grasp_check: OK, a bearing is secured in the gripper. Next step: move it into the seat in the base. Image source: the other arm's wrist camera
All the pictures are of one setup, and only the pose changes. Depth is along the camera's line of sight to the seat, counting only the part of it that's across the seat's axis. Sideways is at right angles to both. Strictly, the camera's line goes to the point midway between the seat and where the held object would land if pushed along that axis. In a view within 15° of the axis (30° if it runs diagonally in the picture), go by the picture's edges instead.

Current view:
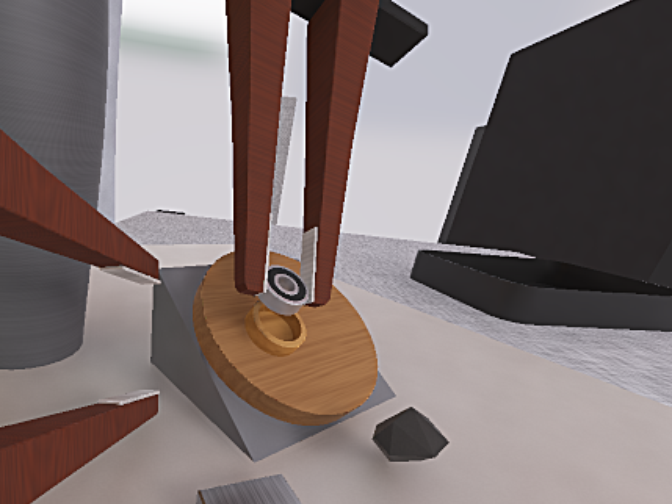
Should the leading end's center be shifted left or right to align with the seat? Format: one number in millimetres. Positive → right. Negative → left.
6.6
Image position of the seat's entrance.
(280, 321)
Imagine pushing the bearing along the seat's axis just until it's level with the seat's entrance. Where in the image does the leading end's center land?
(260, 316)
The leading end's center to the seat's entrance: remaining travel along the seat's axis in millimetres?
12.3 mm

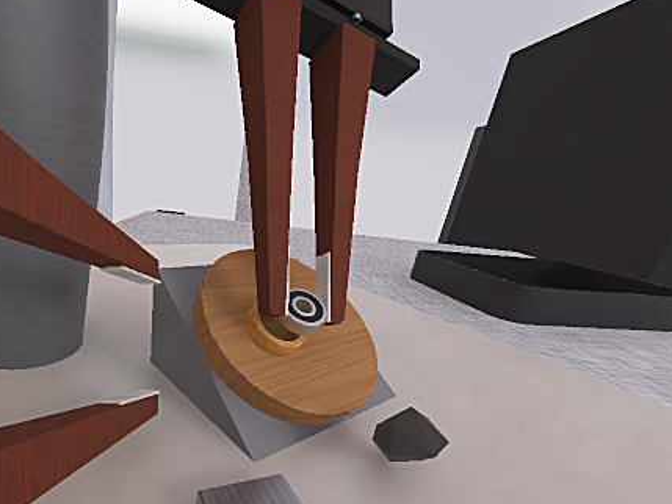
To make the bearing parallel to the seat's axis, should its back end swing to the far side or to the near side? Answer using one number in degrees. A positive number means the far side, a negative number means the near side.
6
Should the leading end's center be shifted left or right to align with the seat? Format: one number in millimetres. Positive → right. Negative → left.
-3.4
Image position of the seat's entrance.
(280, 321)
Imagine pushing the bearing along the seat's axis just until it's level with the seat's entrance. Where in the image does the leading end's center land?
(291, 323)
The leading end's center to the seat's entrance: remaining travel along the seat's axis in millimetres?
4.4 mm

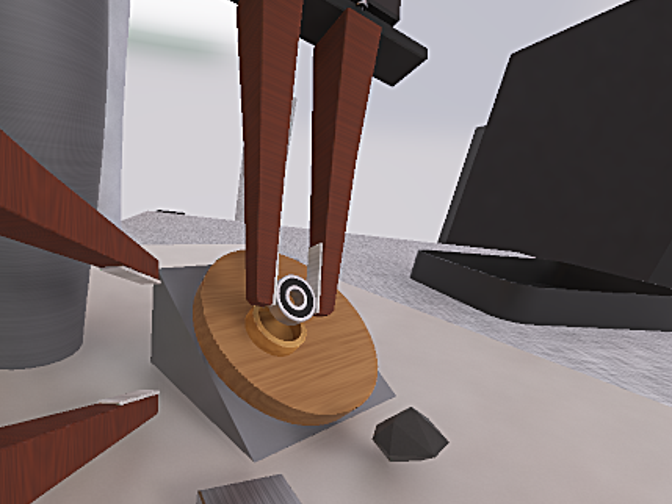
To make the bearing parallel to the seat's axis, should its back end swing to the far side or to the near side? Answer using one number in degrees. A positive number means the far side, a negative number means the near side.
15
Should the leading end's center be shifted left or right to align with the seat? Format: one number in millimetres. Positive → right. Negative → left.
2.5
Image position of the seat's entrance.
(280, 321)
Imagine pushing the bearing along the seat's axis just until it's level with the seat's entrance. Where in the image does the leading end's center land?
(278, 313)
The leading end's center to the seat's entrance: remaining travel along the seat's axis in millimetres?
6.5 mm

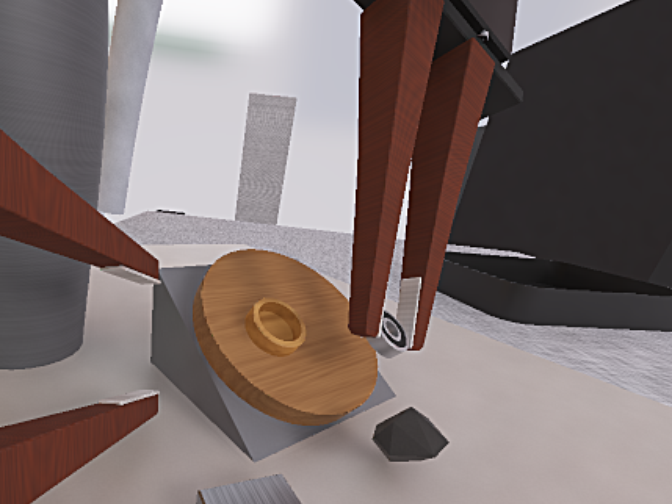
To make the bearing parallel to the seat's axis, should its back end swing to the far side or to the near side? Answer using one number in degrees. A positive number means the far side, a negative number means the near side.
-4
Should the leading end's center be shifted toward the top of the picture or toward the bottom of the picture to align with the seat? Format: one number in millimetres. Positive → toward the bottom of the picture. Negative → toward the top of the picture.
-28.1
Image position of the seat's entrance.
(280, 321)
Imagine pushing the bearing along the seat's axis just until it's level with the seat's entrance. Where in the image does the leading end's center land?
(353, 356)
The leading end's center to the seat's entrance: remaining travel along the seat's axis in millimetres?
13.4 mm

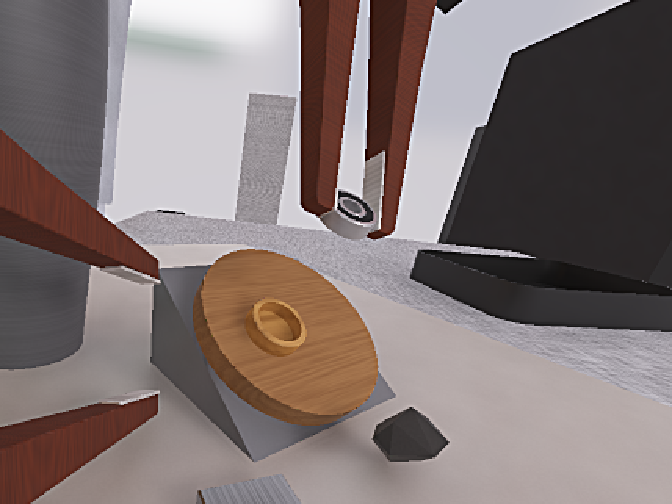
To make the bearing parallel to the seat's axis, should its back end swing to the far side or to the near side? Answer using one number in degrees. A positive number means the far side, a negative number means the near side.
3
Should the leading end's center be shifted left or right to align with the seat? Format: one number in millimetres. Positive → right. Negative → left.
5.9
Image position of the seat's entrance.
(280, 321)
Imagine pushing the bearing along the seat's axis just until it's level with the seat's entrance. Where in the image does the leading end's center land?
(278, 299)
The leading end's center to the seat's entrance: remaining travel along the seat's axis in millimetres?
38.7 mm

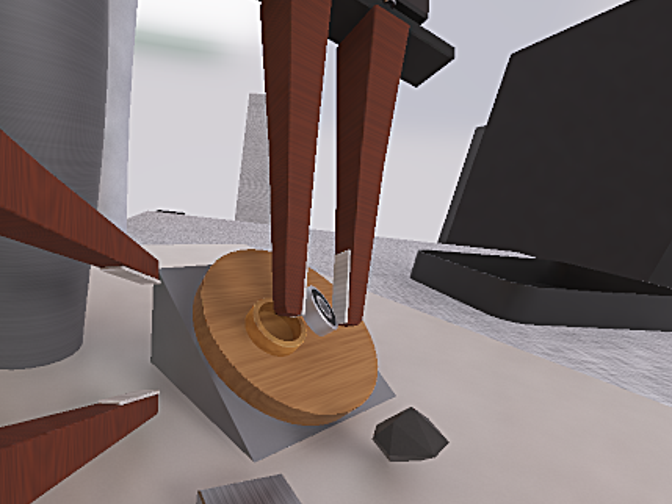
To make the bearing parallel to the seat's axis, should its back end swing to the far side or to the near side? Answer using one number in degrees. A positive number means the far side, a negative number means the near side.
-18
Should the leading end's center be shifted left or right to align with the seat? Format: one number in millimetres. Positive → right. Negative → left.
-6.3
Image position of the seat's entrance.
(280, 321)
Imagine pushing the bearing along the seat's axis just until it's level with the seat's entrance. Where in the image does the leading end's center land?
(294, 331)
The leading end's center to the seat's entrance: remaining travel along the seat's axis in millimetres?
10.3 mm

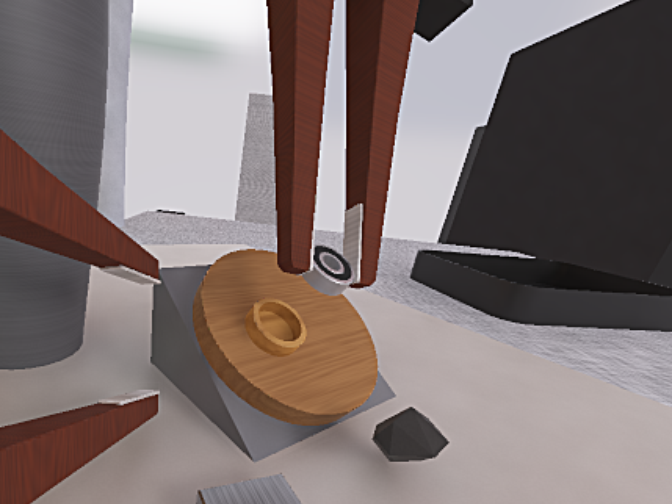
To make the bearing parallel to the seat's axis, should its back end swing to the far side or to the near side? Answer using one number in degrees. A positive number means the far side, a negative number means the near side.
0
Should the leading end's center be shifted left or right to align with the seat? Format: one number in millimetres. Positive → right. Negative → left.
0.0
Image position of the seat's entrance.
(280, 321)
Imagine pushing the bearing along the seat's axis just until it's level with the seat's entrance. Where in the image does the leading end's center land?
(280, 321)
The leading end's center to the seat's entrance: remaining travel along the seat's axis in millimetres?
25.1 mm

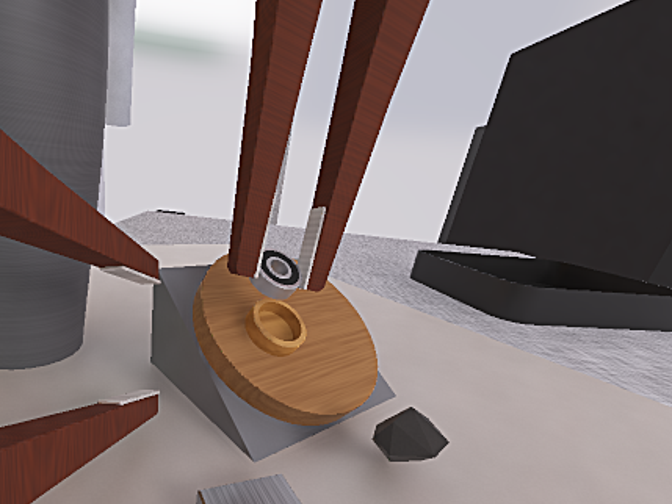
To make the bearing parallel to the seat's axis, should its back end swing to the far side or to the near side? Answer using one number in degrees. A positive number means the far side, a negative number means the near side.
2
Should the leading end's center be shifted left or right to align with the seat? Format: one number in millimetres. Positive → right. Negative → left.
11.9
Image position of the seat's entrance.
(280, 321)
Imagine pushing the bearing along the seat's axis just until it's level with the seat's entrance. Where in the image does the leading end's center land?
(248, 308)
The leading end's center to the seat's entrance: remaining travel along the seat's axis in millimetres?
16.1 mm
